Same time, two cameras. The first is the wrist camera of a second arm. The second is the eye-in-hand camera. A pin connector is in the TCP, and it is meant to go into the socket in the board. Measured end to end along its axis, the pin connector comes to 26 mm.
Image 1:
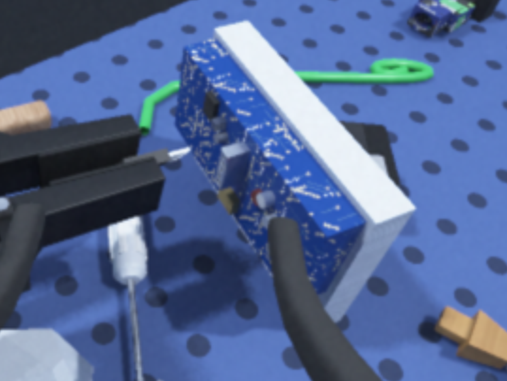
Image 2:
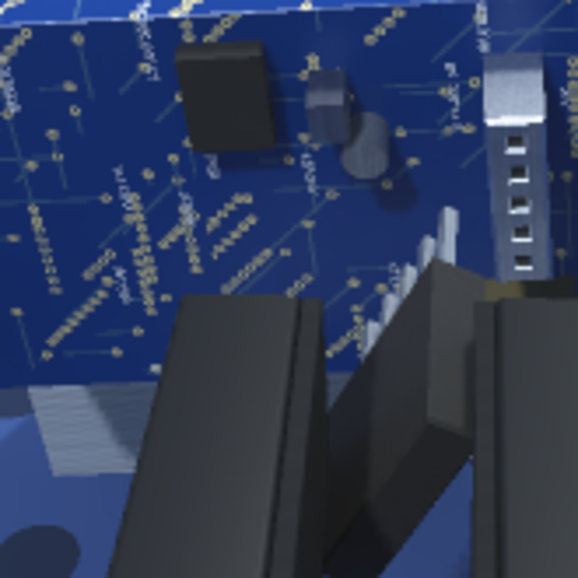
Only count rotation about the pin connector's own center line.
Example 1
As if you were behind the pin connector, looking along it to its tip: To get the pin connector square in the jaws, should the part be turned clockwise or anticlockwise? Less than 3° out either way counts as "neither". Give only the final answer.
Anticlockwise
